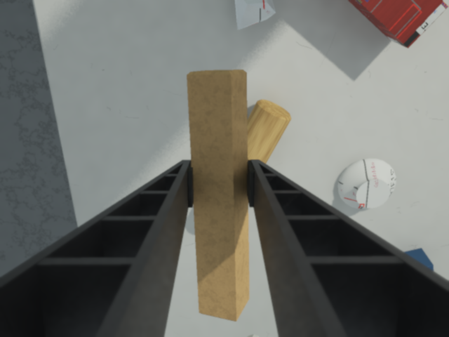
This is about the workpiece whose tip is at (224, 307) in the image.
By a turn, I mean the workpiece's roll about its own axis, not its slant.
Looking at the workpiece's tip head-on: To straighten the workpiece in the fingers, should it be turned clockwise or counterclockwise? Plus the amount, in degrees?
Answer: clockwise, 22°
